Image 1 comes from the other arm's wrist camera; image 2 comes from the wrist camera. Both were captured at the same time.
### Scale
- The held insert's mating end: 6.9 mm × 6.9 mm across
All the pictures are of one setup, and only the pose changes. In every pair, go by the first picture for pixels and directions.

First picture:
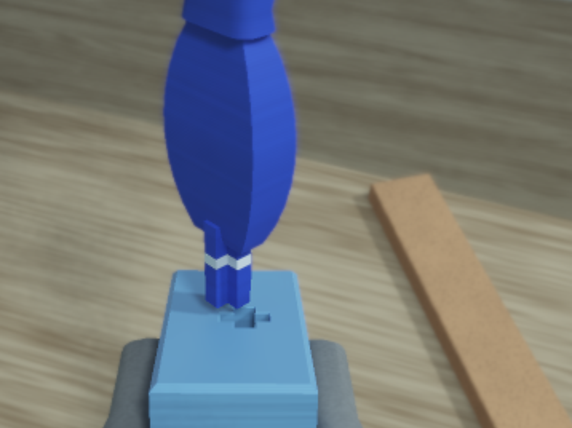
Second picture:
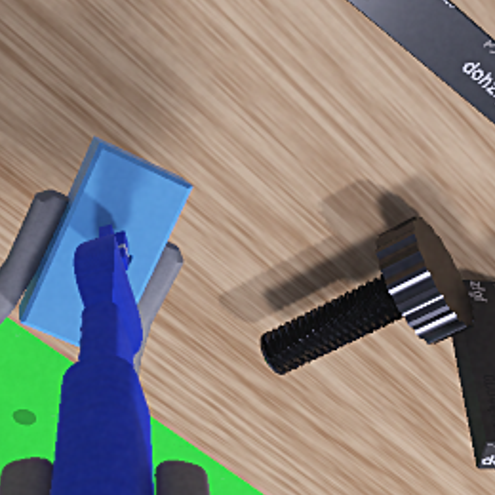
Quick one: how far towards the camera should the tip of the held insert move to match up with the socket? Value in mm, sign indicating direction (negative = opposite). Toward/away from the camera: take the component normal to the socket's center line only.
2.9
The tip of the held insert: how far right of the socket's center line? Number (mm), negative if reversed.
-2.4
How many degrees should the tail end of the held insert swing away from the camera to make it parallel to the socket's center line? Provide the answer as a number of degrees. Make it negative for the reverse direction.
13
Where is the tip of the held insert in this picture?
(228, 296)
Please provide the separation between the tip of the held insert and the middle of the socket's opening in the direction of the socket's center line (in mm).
2.1

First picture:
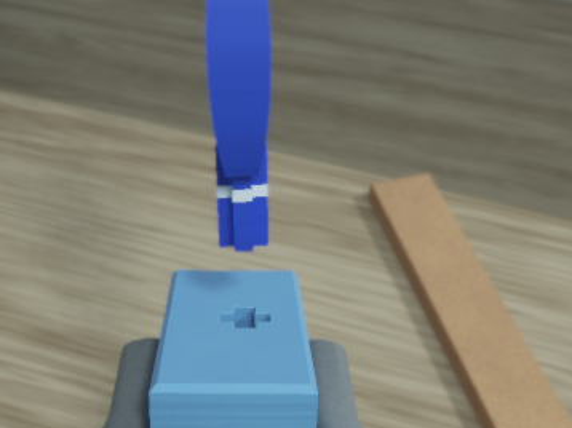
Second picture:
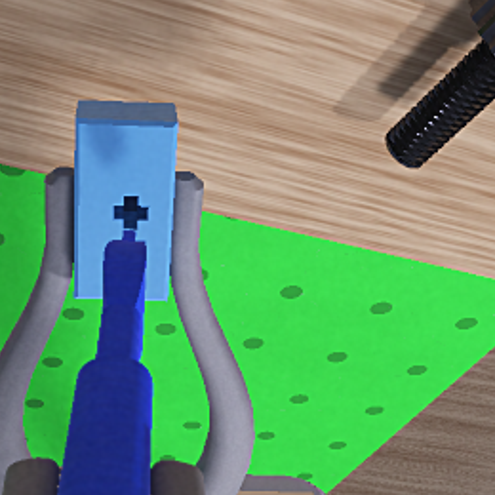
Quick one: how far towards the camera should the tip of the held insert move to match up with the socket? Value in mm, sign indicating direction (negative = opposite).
-2.5
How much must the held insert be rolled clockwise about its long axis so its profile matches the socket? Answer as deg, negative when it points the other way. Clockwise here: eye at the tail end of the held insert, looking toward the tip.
0
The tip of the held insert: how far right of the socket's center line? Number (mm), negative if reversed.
-0.2
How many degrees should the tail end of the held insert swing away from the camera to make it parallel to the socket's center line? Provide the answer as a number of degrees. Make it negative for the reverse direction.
0
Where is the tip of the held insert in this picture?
(243, 243)
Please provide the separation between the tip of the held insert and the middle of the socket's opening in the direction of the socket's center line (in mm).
12.5

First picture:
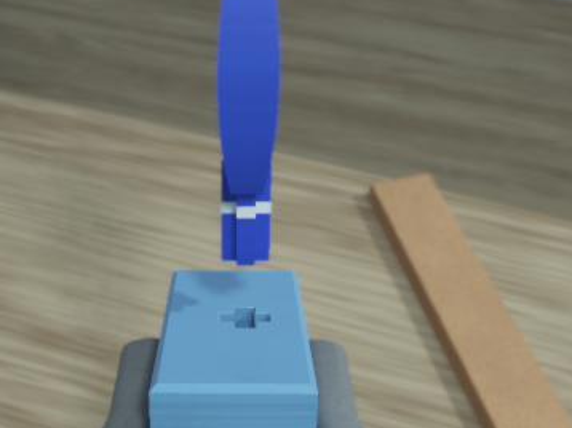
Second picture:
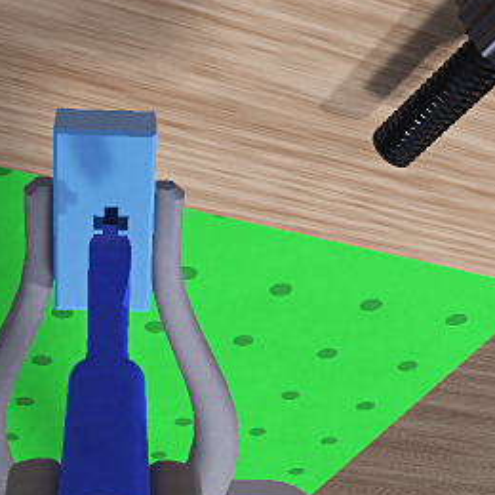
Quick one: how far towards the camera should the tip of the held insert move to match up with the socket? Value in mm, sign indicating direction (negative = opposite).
0.0
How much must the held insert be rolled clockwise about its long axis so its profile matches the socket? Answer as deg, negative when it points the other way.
0
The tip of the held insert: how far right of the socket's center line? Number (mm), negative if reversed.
0.0
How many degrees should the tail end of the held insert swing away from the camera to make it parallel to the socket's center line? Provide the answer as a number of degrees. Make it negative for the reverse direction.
0
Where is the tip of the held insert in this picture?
(245, 257)
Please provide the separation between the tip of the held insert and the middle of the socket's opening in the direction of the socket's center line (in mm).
9.4

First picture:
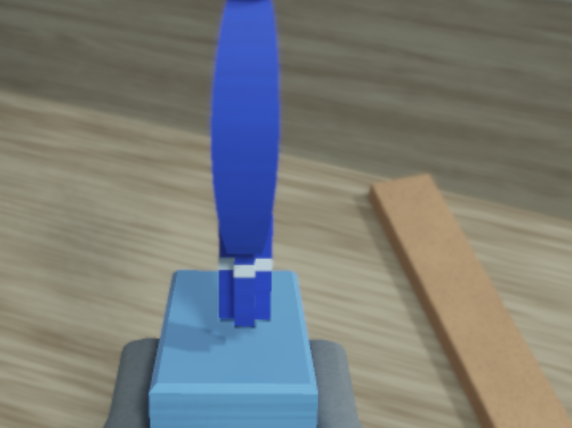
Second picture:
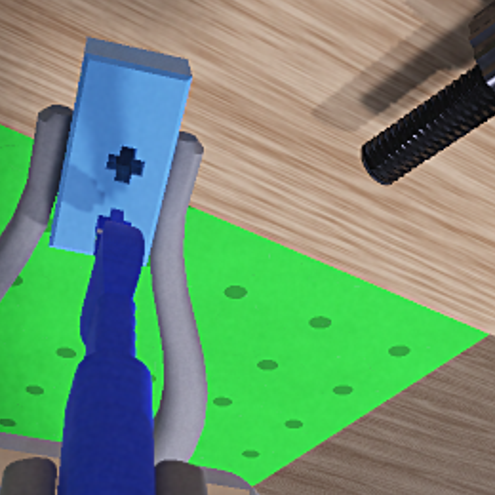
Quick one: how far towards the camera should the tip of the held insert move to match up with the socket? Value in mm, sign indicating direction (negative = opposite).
-11.0
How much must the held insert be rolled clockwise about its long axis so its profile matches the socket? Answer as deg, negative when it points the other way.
-2
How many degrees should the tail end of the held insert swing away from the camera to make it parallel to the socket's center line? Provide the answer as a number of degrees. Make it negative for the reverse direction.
3
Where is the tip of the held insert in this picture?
(244, 314)
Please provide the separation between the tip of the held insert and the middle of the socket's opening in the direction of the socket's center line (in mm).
5.3

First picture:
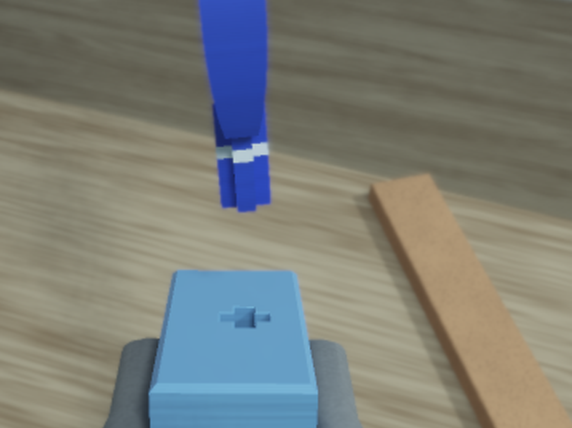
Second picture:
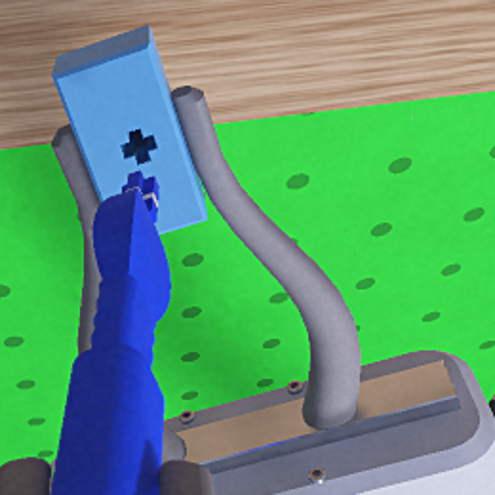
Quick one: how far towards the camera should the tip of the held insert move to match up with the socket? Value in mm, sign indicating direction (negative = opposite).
-1.7
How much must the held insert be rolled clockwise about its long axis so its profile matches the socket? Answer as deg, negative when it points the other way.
3
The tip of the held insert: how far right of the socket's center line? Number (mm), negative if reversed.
0.0
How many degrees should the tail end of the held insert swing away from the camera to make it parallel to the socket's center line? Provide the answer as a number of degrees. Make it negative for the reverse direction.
5
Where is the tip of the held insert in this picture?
(245, 203)
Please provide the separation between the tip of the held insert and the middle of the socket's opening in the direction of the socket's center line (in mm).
18.2
